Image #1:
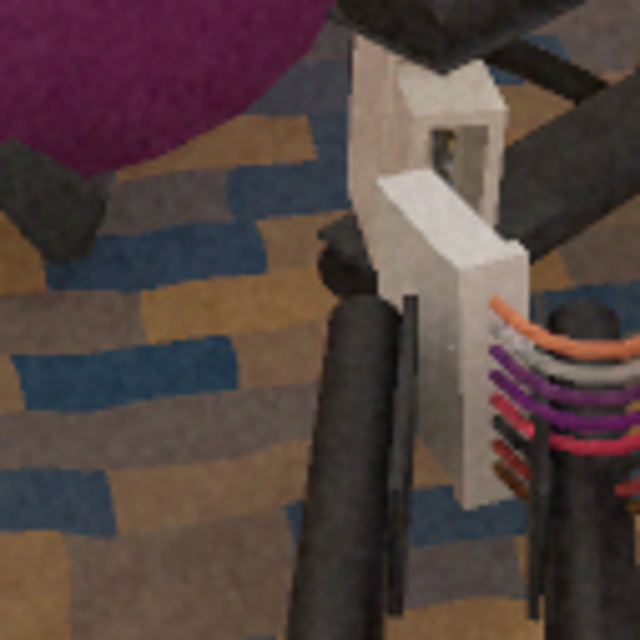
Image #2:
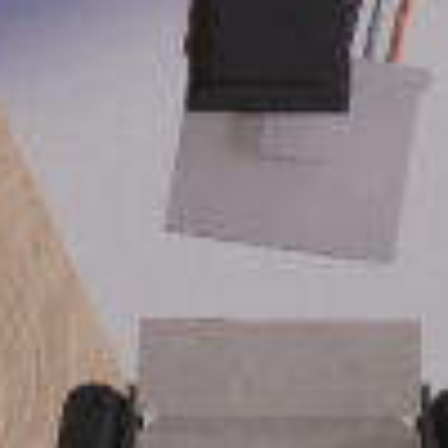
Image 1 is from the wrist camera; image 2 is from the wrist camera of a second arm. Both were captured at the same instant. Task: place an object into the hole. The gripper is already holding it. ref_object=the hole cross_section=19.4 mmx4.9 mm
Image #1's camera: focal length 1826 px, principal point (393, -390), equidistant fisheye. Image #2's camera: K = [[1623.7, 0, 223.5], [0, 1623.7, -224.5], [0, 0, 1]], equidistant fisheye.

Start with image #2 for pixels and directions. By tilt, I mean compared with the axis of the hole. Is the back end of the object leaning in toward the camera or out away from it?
toward
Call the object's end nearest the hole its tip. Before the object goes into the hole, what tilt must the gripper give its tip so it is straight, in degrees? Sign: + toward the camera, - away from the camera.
+10°
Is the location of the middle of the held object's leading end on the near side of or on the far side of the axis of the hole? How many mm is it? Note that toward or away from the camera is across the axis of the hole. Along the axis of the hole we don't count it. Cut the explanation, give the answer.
5 mm to the far side
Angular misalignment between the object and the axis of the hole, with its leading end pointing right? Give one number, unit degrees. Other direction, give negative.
-9
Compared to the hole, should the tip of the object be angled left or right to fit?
Right.
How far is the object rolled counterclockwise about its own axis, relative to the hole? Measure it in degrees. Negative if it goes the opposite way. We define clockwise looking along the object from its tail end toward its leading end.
3
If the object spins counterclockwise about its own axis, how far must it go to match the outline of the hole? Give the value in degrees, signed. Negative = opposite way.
-3
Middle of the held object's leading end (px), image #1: (405, 280)
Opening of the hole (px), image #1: (450, 226)
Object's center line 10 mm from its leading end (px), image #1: (457, 341)
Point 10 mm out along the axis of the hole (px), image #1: (480, 301)
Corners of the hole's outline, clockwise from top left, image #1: (428, 128), (489, 123), (470, 316), (412, 321)
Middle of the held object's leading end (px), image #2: (277, 245)
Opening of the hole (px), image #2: (279, 320)
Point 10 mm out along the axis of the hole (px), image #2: (281, 196)
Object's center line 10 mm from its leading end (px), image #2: (295, 128)
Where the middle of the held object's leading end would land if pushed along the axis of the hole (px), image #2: (276, 319)
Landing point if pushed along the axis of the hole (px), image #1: (388, 234)
